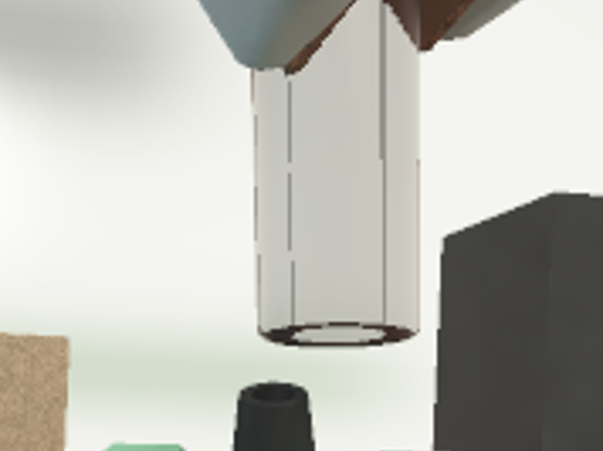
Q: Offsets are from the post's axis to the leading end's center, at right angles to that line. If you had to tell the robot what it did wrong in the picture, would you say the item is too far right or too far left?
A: I'd say it's too far right.
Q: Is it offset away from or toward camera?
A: Away
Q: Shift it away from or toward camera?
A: Toward
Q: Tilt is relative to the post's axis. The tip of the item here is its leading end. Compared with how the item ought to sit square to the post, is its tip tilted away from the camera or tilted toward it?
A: Toward it
